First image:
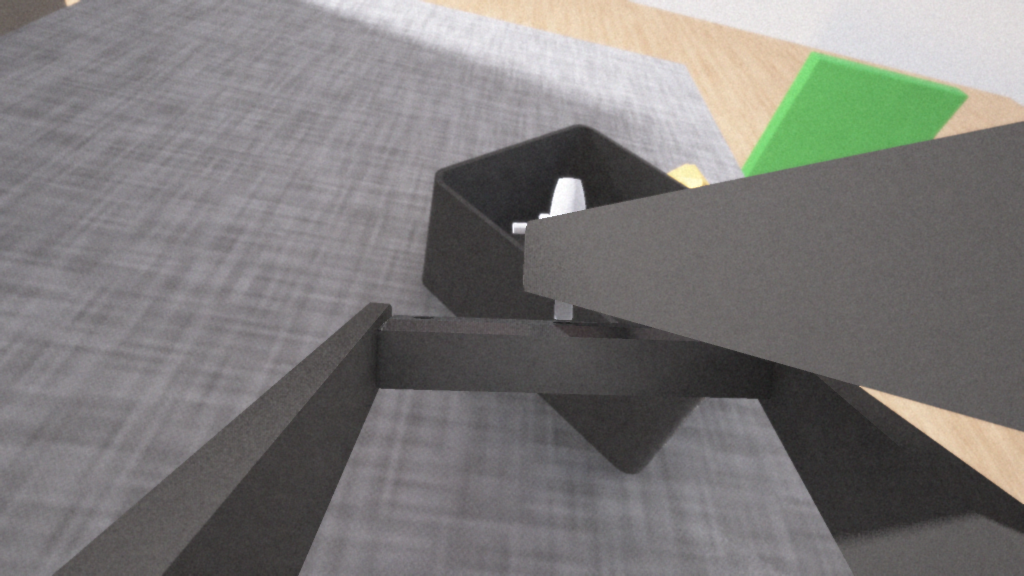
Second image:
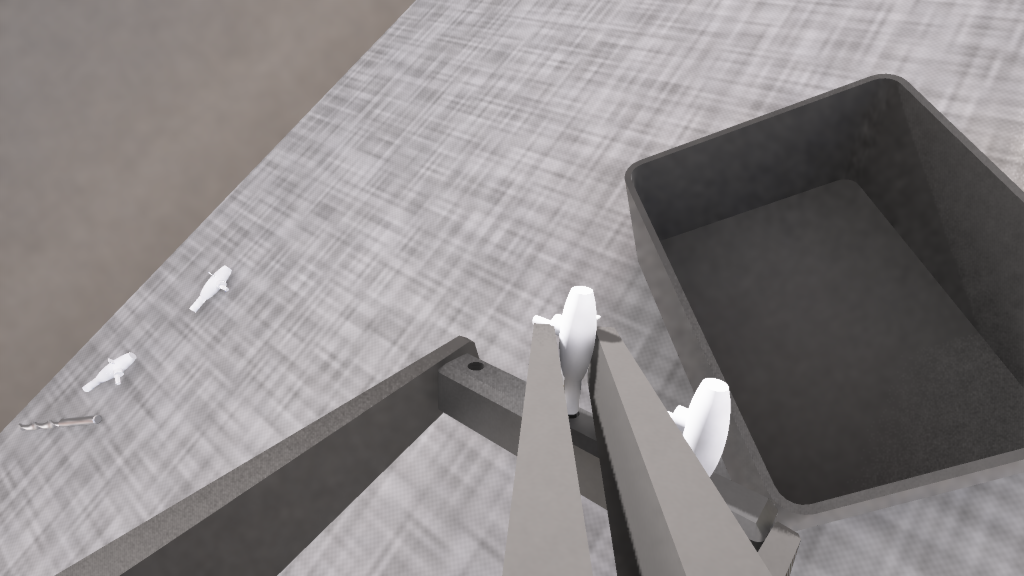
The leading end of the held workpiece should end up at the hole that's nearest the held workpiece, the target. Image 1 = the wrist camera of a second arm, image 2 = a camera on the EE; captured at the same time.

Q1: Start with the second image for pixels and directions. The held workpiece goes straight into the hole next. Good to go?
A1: Yes. It's lined up and straight, so slide it straight in.
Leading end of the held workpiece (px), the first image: [563, 319]
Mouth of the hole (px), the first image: [563, 322]
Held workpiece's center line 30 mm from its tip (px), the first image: [568, 198]
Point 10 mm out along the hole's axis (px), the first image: [564, 282]
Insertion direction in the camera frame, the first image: [-0.04, 1.00, 0.04]
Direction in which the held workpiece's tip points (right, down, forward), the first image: [-0.04, 1.00, 0.05]
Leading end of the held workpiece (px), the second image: [569, 409]
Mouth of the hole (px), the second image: [569, 412]
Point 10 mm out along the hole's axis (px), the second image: [573, 380]
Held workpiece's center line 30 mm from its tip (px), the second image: [580, 307]
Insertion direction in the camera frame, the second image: [-0.05, 0.93, 0.36]
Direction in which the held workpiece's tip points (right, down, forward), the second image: [-0.04, 0.93, 0.36]
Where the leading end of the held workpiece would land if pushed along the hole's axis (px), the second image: [569, 412]
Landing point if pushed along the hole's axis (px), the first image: [562, 322]
